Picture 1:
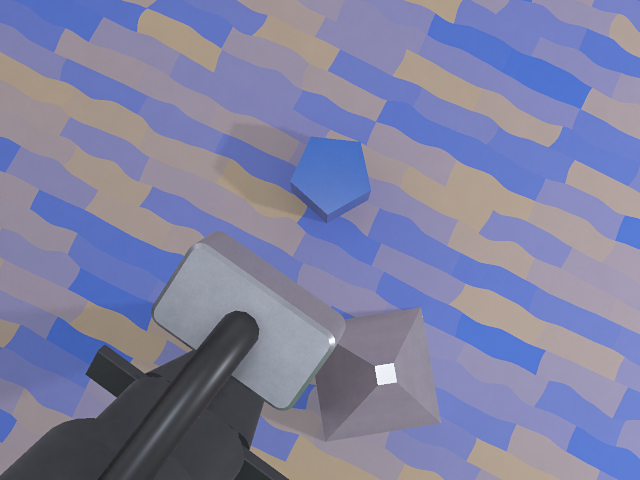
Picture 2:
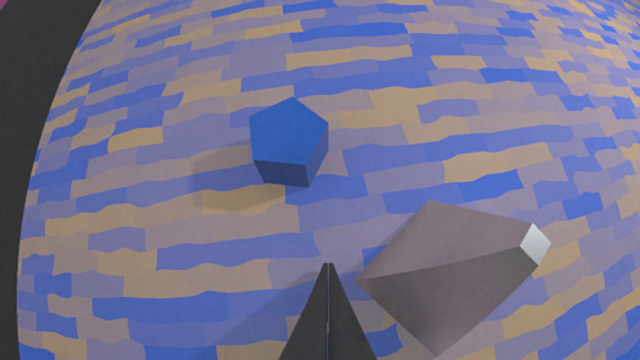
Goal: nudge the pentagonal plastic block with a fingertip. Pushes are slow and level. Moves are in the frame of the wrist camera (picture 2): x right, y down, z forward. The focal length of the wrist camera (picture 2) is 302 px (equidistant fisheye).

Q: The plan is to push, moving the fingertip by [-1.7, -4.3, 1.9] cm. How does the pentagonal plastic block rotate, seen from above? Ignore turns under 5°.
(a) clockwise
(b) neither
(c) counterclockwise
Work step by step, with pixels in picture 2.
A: The push goes from [328, 267] to [294, 176].
In picture 2, it goes mostly up.
The center of mass is at [288, 144]. Projected to the push's height, it's at [290, 153].
The push's line passes through the center of mass.
Pushing up, through the center of mass, slides it with almost no turn.
Answer: b
